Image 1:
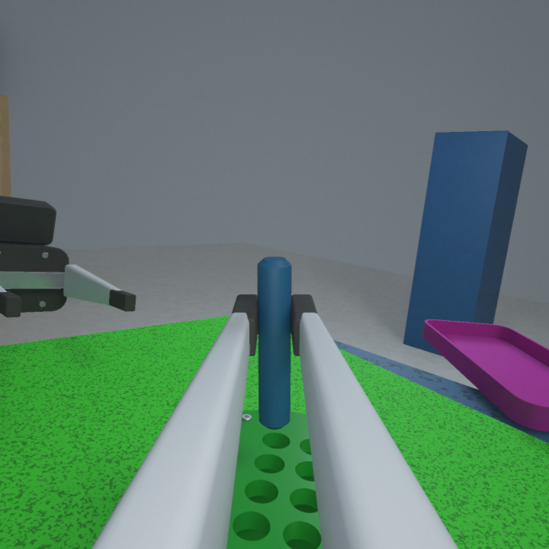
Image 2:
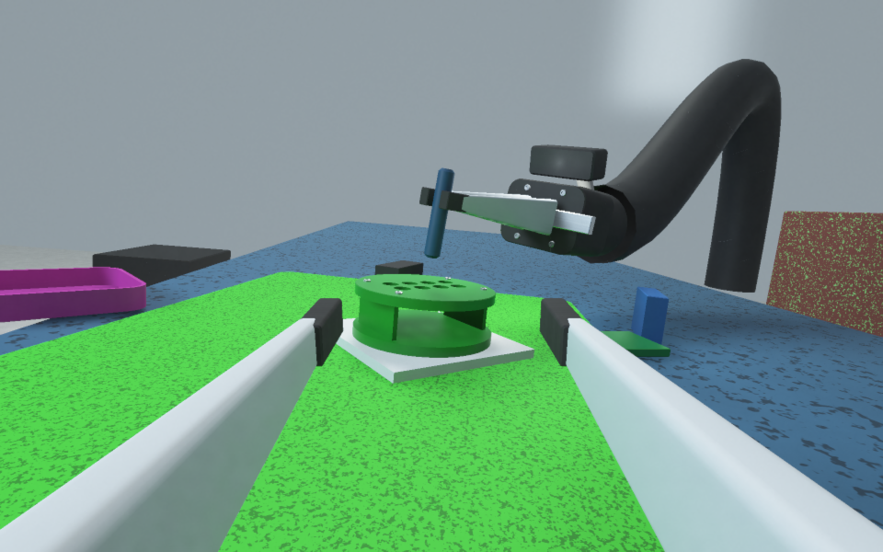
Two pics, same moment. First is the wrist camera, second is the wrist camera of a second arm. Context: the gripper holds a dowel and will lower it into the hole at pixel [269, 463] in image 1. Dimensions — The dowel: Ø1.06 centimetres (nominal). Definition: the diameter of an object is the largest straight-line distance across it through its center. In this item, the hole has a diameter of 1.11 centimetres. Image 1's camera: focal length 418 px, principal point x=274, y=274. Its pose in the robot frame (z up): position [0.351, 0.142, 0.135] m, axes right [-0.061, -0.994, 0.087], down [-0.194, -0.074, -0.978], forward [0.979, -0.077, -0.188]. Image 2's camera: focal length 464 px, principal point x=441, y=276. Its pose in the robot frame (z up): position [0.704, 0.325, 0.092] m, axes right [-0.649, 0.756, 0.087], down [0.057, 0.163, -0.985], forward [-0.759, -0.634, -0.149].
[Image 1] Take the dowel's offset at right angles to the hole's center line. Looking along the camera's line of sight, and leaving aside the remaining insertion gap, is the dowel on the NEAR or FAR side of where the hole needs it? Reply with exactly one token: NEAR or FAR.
NEAR

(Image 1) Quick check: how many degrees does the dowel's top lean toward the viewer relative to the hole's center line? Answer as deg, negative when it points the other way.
3

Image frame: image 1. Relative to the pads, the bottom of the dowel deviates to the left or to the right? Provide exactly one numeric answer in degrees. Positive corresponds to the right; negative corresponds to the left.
0

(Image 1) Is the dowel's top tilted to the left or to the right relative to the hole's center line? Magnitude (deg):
Left, 5°

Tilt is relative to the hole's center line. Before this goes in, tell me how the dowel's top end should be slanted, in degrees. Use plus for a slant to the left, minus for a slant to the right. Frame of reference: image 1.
-5°
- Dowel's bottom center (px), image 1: x=274, y=423
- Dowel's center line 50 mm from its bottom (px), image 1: x=274, y=279
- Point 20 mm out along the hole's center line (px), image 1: x=274, y=412
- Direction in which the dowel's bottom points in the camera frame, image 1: [0.00, 0.97, 0.23]
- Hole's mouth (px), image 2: x=422, y=287
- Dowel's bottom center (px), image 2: x=431, y=257
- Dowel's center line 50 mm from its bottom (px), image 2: x=445, y=179
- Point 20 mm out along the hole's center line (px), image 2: x=424, y=256
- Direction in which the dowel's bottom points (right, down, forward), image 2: [-0.18, 0.97, 0.18]
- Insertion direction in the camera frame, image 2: [-0.09, 0.99, 0.15]
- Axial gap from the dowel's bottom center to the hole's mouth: 19.4 mm
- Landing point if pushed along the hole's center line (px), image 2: x=428, y=286
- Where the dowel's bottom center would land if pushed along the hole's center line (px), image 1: x=269, y=474

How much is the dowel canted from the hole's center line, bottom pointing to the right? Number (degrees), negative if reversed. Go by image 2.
-5

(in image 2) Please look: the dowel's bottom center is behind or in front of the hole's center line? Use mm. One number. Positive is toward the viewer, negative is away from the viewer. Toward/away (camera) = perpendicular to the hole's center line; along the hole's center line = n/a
-4.4

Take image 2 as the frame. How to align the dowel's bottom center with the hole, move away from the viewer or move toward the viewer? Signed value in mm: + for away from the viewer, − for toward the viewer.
-4.4
